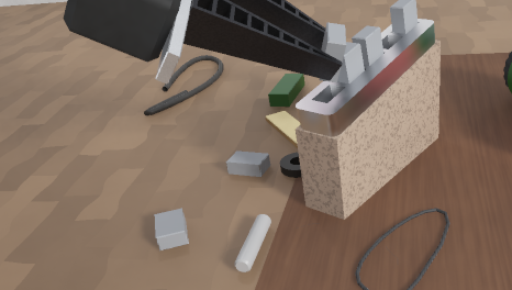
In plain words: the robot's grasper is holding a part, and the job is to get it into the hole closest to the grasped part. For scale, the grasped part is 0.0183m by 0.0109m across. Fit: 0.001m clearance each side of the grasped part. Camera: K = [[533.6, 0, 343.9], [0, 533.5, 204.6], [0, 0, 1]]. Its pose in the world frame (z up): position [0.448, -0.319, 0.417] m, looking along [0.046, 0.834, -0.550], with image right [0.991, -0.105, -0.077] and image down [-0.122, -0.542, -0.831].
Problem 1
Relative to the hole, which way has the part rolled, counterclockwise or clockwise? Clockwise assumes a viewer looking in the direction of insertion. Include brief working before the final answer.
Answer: Across its tip, its midline runs from (320, 71) to (335, 73)
Matched to the hole, that would run from (321, 68) to (333, 76)
So it's rolled about 37° counterclockwise
So: counterclockwise

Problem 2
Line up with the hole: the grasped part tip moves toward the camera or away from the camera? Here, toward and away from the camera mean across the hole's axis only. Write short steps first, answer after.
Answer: Tip at (327, 72), hole at (328, 93)
Gap along the axis ≈ 13.2 mm
Pushed straight in, it lands at (331, 91)
Its miss has a component of 1.7 px away from the camera
Scale that way ≈ 0.77 px/mm
Offset = 1.7 / 0.77 = 2.2 mm
So: toward

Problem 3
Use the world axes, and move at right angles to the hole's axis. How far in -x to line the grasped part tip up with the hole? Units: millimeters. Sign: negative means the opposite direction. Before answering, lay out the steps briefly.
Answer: Move right ≈ -2.2 mm, along [0.99, -0.01, 0.11]
Move away from the camera ≈ -2.2 mm, along [-0.01, 0.99, 0.12]
x: -2.2 × 0.99 + -2.2 × -0.01 = -2.2 mm
So: 2.2

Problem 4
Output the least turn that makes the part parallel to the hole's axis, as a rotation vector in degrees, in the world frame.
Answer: [-15, -19, -4]

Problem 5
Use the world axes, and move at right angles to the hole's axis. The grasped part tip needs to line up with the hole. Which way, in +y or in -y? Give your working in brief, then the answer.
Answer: Move right ≈ -2.2 mm, along [0.99, -0.01, 0.11]
Move away from the camera ≈ -2.2 mm, along [-0.01, 0.99, 0.12]
y: -2.2 × -0.01 + -2.2 × 0.99 = -2.2 mm
So: -y

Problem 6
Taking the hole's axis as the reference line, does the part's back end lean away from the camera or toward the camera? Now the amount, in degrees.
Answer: toward, 16 deg

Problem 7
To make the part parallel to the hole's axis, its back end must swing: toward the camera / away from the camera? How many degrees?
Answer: away, 16 deg

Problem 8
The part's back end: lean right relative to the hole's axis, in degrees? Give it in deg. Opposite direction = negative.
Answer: 19

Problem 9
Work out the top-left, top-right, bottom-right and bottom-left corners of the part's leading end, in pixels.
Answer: (319, 62), (334, 64), (335, 82), (320, 80)

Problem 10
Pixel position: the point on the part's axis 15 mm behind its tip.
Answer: (332, 52)

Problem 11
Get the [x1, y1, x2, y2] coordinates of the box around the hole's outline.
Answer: [311, 84, 345, 103]

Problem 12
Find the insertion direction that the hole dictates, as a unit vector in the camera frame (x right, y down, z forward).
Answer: [0.17, 0.74, 0.65]

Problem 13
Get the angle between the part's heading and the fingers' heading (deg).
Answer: 69 deg

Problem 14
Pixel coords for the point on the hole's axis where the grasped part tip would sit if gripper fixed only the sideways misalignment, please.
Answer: (324, 74)
